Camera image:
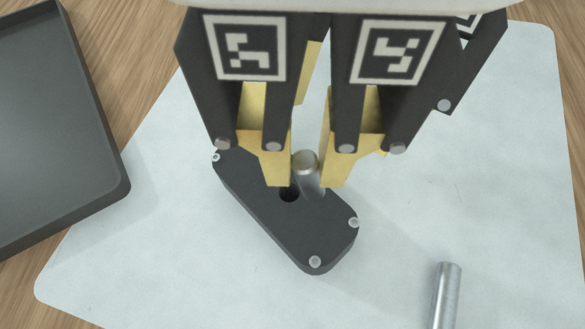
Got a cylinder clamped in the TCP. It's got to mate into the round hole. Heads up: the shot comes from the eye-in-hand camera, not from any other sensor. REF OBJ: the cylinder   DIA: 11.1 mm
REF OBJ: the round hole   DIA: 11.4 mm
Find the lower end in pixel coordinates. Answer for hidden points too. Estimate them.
(314, 191)
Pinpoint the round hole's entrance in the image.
(289, 192)
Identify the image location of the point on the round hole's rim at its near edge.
(290, 202)
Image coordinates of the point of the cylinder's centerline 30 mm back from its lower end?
(305, 165)
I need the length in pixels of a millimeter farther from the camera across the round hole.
1.7
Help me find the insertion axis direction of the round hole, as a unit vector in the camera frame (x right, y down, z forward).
[0.07, 0.49, 0.87]
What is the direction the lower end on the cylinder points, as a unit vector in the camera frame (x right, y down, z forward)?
[0.18, 0.42, 0.89]
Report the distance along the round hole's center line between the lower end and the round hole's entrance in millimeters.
12.4 mm
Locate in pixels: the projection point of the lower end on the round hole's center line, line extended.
(287, 182)
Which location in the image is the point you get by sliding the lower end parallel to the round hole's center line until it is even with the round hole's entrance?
(314, 201)
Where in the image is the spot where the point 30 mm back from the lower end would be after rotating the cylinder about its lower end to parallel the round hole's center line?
(313, 160)
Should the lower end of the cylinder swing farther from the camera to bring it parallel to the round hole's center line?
No
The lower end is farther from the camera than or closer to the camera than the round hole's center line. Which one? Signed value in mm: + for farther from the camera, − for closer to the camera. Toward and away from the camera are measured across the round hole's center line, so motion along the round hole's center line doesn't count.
-6.8
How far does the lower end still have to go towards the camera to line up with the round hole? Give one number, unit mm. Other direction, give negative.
-6.8
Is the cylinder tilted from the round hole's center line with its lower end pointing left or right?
Right
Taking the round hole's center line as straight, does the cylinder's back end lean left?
Yes
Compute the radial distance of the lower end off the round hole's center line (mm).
14.2 mm
